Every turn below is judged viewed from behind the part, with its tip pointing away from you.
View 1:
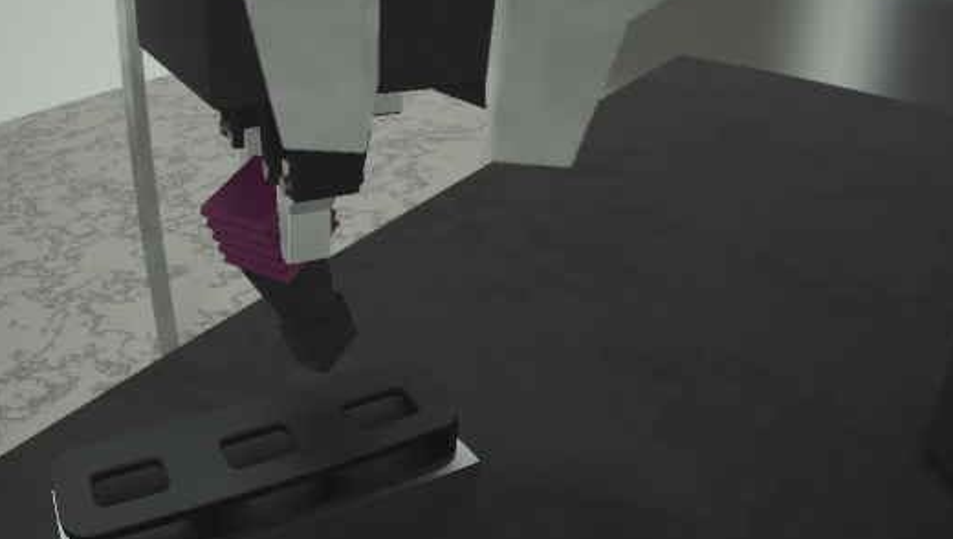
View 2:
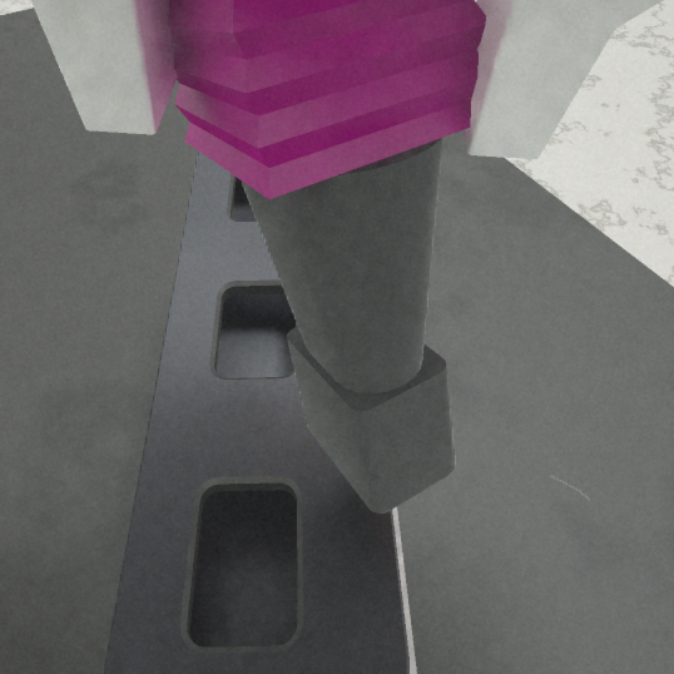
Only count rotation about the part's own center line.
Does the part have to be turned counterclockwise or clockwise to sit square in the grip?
clockwise
